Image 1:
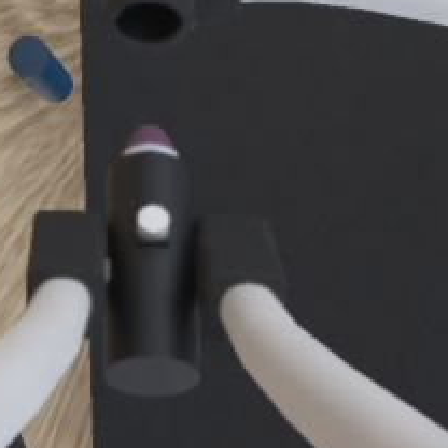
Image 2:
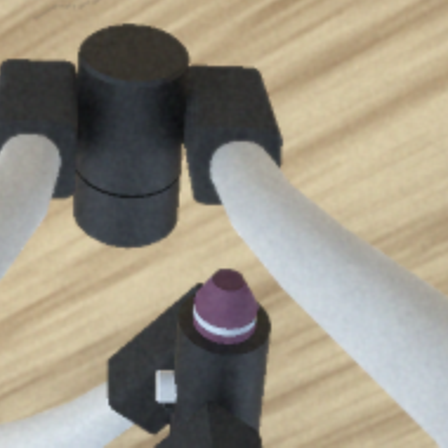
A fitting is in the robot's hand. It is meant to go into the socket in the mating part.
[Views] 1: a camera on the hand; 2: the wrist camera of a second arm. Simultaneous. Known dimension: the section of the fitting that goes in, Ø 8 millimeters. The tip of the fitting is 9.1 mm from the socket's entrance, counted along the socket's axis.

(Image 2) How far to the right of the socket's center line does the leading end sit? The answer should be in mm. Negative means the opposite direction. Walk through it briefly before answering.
Leading end at [228, 279], socket at [125, 214]
Gap along the axis ≈ 9.1 mm
Pushed straight in, it lands at [233, 222]
Its miss has a component of 108.9 px to the right
Scale that way ≈ 8.17 px/mm
Offset = 108.9 / 8.17 = 13.3 mm
=> 13.3
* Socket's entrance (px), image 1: [148, 24]
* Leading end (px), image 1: [149, 133]
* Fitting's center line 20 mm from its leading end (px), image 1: [150, 259]
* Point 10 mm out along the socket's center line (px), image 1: [148, 82]
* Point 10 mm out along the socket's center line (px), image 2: [121, 277]
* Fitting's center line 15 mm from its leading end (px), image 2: [219, 368]
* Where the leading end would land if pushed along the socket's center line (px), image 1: [148, 81]
